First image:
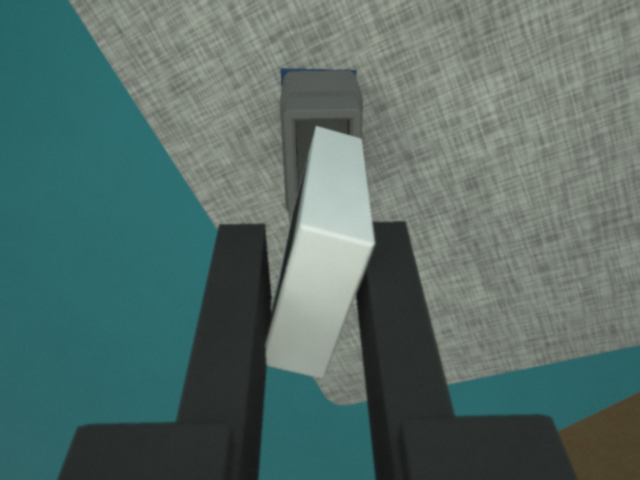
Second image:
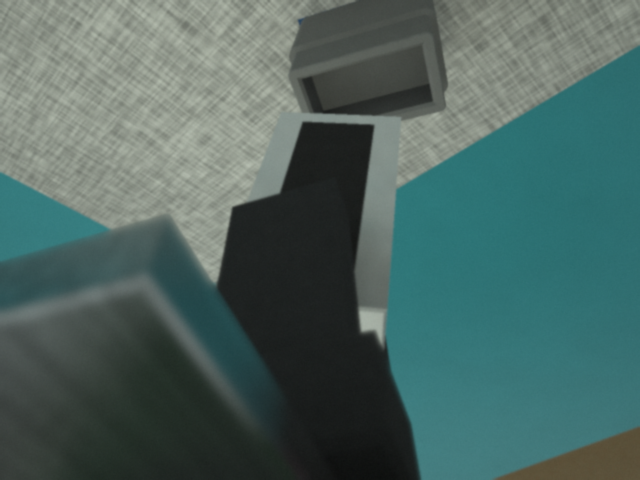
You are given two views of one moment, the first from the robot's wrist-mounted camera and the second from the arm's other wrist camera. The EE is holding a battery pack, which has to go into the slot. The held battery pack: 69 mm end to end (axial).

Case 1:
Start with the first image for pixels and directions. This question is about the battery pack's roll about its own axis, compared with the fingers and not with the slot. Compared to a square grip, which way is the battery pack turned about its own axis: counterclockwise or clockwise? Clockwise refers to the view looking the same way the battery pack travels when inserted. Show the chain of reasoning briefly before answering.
Across its tip, its midline runs from (303, 178) to (343, 188)
Square in the fingers, that would run from (303, 183) to (344, 183)
So it's rolled about 16° clockwise
Answer: clockwise

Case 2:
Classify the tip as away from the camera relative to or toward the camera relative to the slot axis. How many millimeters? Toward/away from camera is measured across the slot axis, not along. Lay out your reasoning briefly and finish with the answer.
The first image: tip at (323, 183), slot at (323, 173)
The second image: tip at (340, 134), slot at (367, 91)
Let g be the gap along the axis, d the offset away from the first image's camera, and s the offset to the right in the first image
s ≈ -0.1 mm
In the first image it looks 3.1 mm out along the axis: 0.41 g + 0.91 d = 3.1
In the second image it looks 12.6 mm out along the axis: 0.42 g - 0.33 d - 0.85 s = 12.6
Solving: g = 24.0 mm, d = -7.4 mm
Answer: toward, 7.4 mm

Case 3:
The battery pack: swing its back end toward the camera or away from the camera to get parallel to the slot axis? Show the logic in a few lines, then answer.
Tip at (323, 183)
50 mm back along its center line: (317, 262)
If it were straight, that would be at (329, 275)
The difference has a component of 13.0 px toward the camera
At about 3.52 px/mm, that's 13.0 / 3.52 = 3.7 mm
Its back end leans asin(3.7 / 50) = 4° that way, so its tip points away from the camera
Answer: away

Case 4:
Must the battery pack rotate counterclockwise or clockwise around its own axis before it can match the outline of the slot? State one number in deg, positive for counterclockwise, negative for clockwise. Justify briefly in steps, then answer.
Across its tip, its midline runs from (303, 178) to (343, 188)
Matched to the slot, that would run from (303, 183) to (344, 183)
So it's rolled about 16° clockwise
Answer: 16
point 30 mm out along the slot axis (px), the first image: (325, 213)
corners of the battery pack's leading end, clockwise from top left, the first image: (317, 127), (358, 139), (329, 233), (291, 223)
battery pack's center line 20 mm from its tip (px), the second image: (331, 176)
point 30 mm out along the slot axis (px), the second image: (364, 137)
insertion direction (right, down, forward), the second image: [0.10, -0.66, 0.75]
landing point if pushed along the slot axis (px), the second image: (345, 98)
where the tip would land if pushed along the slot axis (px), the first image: (321, 154)
